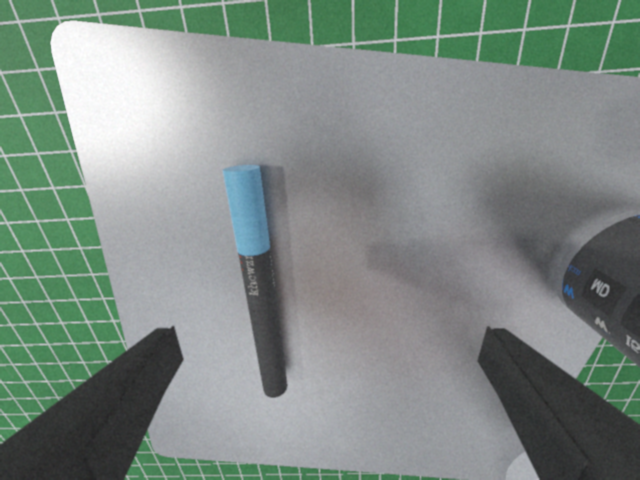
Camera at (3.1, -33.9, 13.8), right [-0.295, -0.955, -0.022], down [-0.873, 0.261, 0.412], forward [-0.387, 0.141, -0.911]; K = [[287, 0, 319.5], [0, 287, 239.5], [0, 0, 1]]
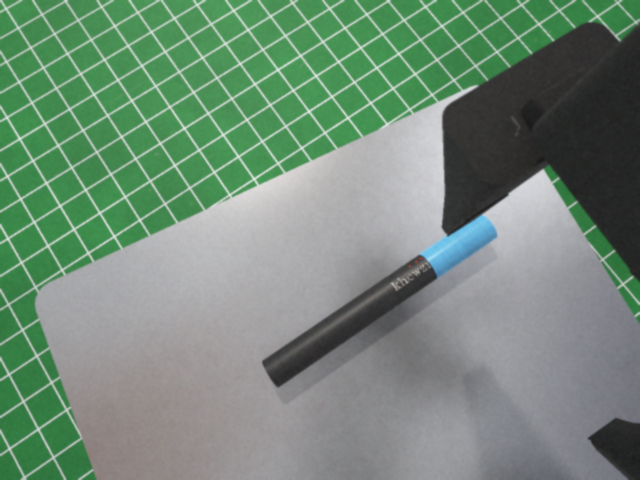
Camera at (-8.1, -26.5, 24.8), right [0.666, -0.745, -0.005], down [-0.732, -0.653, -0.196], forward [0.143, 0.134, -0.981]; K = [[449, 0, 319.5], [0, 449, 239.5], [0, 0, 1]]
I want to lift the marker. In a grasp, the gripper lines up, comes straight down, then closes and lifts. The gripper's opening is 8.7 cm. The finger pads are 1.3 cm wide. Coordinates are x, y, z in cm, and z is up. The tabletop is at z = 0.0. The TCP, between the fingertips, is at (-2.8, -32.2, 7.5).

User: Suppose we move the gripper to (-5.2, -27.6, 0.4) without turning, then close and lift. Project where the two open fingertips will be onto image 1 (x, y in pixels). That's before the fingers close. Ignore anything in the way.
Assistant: (188, 299) and (340, 298)

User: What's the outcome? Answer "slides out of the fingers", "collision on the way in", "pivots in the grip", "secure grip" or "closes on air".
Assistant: secure grip

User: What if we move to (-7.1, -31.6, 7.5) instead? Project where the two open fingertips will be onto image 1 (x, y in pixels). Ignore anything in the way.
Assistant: (225, 436) and (474, 439)

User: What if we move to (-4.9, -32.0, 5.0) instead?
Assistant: (230, 336) and (451, 337)

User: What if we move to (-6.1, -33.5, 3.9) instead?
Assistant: (279, 330) and (478, 331)

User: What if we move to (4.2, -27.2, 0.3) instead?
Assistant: (81, 133) and (274, 130)
